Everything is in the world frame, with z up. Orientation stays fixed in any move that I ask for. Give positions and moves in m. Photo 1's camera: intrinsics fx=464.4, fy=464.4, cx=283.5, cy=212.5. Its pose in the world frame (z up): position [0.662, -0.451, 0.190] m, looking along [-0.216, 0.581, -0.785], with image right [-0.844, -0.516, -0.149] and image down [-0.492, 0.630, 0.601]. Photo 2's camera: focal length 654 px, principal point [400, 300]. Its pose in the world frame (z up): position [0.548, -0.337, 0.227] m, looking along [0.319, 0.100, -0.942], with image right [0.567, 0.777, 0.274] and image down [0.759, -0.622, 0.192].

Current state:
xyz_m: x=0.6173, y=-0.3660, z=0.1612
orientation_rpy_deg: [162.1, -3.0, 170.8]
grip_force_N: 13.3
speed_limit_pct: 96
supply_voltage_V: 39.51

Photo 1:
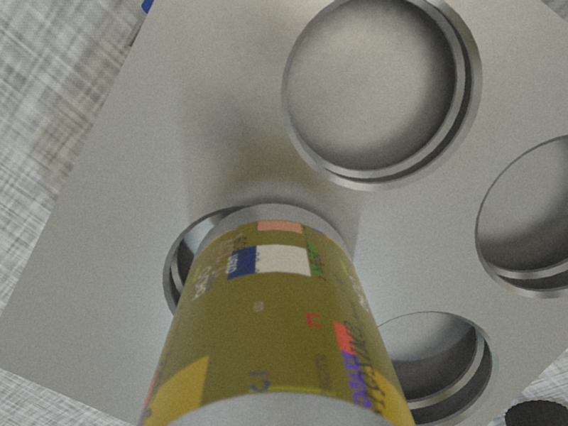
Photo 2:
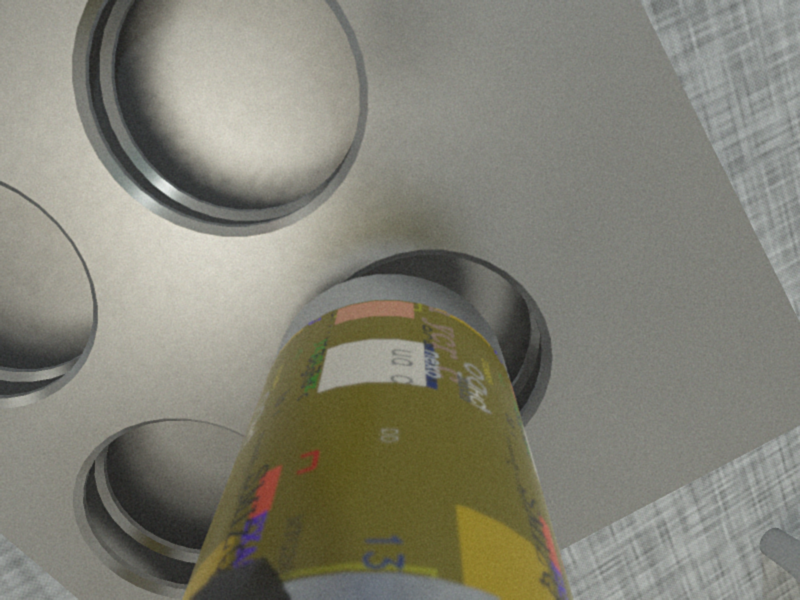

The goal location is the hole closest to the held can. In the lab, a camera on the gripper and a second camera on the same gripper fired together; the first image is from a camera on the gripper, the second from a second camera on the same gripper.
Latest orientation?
[162.1, -3.0, 170.8]
